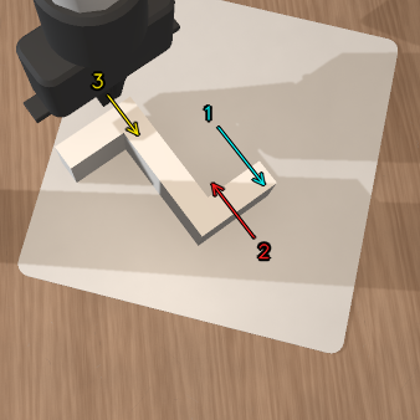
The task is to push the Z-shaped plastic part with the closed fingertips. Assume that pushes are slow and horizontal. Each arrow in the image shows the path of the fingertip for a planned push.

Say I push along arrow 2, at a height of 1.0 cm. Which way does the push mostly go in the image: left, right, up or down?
up

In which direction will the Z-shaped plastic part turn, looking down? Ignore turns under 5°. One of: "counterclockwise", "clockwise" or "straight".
counterclockwise
